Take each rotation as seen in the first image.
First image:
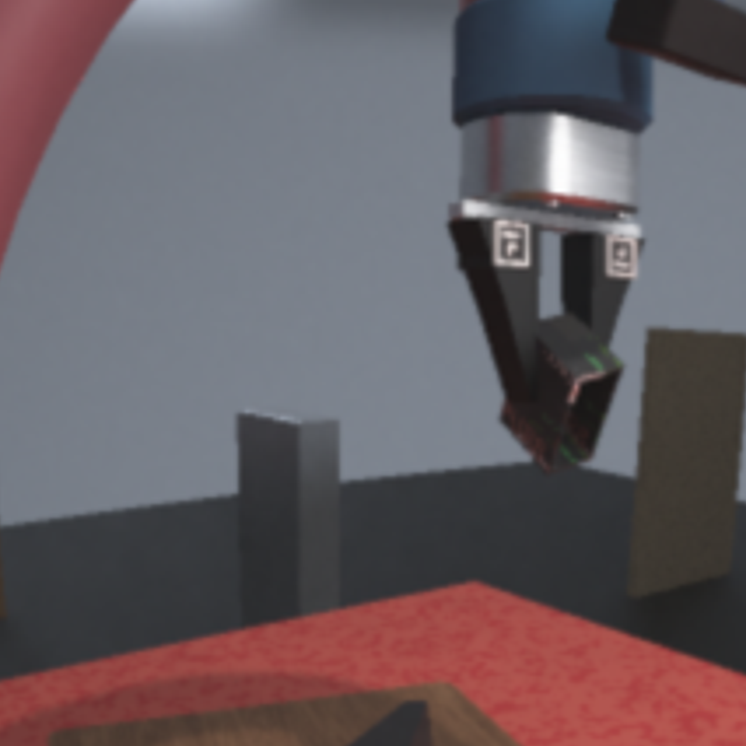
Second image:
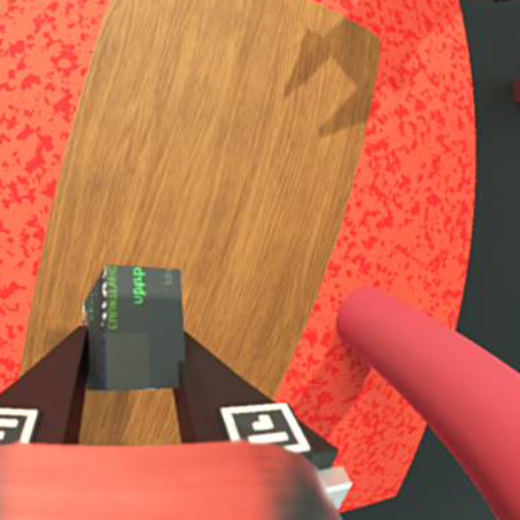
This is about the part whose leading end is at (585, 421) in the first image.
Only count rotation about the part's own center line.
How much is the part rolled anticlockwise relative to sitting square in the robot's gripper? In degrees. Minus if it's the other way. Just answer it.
14

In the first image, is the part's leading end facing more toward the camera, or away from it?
toward

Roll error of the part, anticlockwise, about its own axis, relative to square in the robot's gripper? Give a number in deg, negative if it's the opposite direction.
14
